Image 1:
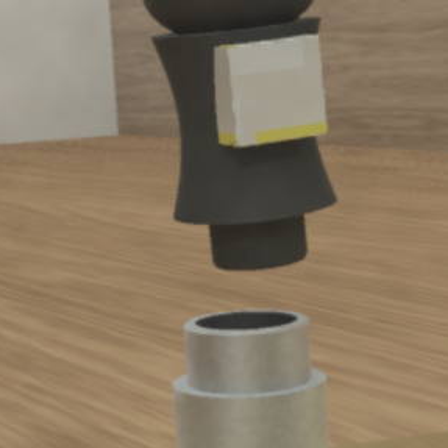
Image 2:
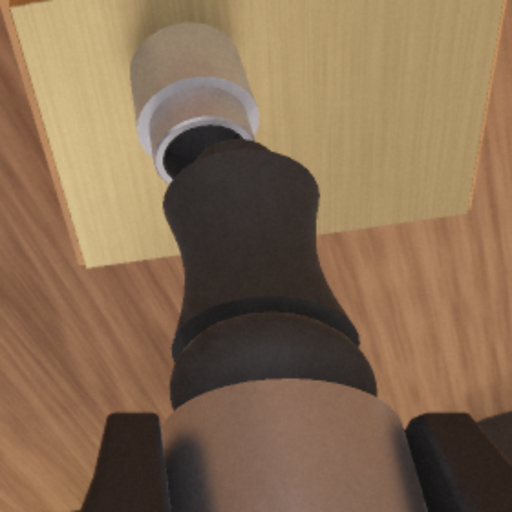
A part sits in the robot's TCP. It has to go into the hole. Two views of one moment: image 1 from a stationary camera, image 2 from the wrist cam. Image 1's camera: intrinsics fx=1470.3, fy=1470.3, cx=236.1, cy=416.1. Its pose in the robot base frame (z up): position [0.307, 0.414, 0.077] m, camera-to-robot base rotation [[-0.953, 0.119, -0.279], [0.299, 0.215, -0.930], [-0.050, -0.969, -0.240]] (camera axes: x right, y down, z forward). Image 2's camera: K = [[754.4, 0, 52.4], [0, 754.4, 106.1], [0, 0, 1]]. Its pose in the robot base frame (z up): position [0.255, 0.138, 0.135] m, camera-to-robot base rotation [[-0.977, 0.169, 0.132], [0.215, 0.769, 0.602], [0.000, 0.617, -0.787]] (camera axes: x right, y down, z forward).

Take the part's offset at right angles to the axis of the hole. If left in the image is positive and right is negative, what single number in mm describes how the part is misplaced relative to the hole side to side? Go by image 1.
-2.3 mm
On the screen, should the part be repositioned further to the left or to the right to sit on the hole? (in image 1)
It should be repositioned further to the left.
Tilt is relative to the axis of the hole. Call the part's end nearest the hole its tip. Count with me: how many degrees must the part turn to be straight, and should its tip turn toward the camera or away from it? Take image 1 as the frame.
3.3 degrees, toward the camera.
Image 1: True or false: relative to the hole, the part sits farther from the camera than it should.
True
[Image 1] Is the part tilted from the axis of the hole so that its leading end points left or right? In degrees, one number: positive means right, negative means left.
+3.4
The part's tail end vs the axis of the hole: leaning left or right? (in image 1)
Left
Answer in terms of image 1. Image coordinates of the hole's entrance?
(246, 320)
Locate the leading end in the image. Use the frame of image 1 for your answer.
(260, 260)
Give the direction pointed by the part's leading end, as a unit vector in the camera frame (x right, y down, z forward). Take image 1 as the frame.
[0.11, 0.95, 0.29]
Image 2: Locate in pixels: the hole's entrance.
(205, 157)
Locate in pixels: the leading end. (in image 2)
(234, 168)
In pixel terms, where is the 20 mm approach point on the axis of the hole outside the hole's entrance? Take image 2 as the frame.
(227, 249)
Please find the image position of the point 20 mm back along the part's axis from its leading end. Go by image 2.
(251, 274)
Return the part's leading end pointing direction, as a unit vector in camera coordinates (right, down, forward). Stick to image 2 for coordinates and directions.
[0.06, -0.66, 0.75]
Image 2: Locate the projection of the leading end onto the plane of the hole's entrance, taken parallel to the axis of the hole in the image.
(225, 137)
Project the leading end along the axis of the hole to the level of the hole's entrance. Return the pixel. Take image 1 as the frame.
(263, 313)
